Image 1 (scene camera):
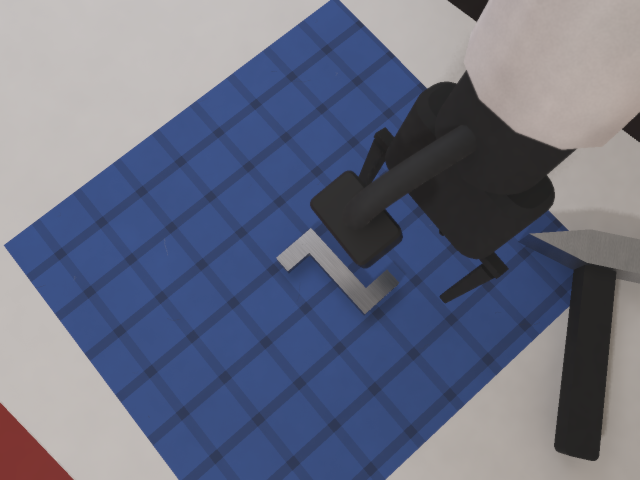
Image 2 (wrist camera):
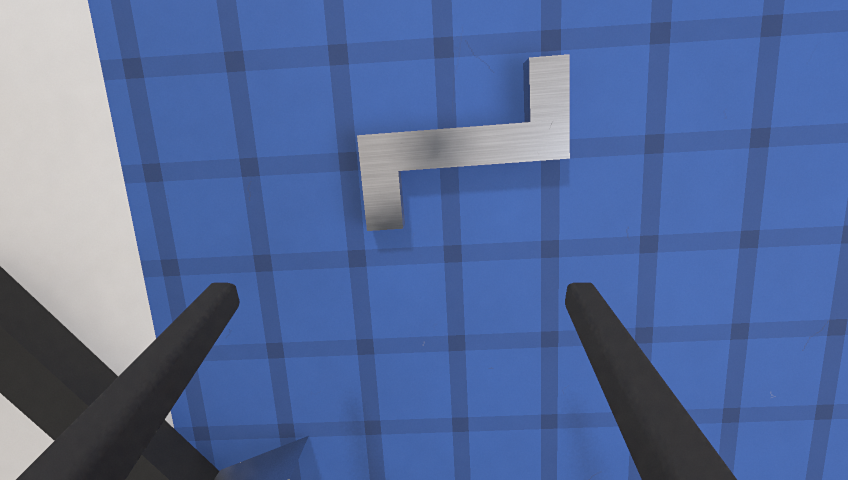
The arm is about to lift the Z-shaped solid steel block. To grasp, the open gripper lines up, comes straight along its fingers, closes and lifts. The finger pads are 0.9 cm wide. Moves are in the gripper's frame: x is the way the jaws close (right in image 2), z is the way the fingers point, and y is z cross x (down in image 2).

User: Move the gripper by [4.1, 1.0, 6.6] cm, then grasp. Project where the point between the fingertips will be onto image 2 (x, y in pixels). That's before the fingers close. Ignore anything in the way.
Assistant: [507, 226]

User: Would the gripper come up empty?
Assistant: Yes.
